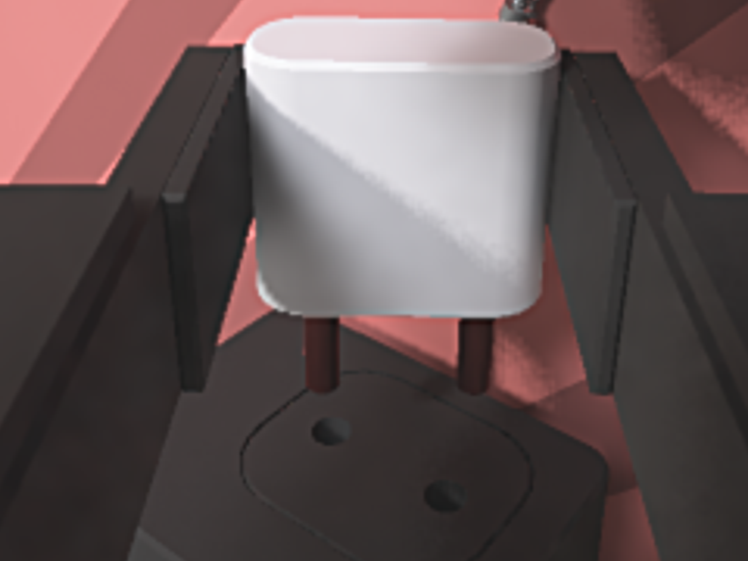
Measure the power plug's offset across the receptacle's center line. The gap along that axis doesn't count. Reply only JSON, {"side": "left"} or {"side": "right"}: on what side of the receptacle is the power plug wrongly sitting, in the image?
{"side": "right"}
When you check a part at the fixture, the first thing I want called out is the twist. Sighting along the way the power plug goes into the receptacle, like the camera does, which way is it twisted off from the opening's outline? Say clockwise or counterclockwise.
counterclockwise
